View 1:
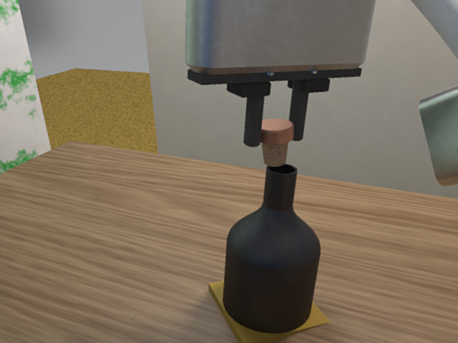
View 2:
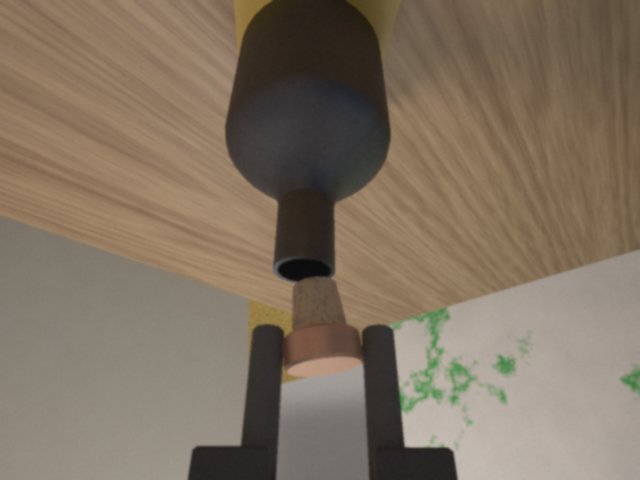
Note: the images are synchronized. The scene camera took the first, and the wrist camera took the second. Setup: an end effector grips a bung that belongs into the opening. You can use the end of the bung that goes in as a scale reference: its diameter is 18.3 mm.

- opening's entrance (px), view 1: (281, 168)
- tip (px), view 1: (274, 161)
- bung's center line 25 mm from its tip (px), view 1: (274, 128)
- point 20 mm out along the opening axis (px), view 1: (285, 141)
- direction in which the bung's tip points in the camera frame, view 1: [0.05, 0.89, 0.45]
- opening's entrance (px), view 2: (304, 271)
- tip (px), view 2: (314, 286)
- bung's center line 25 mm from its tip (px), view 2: (323, 357)
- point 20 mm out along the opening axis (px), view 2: (302, 326)
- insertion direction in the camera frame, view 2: [0.01, -0.86, 0.52]
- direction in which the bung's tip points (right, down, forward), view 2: [-0.12, -0.85, 0.52]
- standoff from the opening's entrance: 0.4 cm
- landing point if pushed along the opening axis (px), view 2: (314, 276)
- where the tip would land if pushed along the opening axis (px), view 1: (274, 167)
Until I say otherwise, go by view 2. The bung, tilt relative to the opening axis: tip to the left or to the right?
left
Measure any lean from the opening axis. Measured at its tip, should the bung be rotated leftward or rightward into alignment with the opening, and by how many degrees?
Rightward, 7.2°
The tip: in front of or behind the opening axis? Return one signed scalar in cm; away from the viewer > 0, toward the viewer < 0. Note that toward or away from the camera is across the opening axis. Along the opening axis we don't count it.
0.4
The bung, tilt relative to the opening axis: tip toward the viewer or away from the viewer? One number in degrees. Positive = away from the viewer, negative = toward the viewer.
0.6
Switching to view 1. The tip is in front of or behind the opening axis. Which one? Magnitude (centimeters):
behind, 0.1 cm
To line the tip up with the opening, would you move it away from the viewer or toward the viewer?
toward
